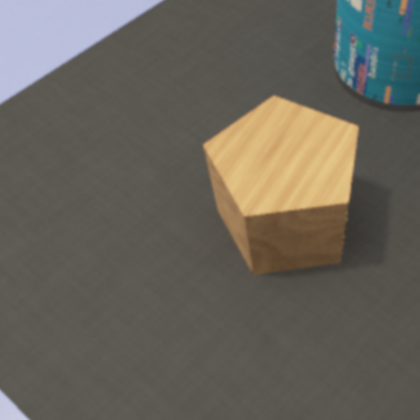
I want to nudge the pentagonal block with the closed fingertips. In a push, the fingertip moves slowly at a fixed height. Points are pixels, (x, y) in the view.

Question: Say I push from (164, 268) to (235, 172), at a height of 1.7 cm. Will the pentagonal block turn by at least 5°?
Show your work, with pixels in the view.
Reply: In the view, it goes mostly up.
The center of mass is at (287, 189). Projected to the push's height, it's at (287, 197).
The push's line passes left of the center of mass.
Pushing up, left of the center of mass, turns it clockwise.
Answer: Yes
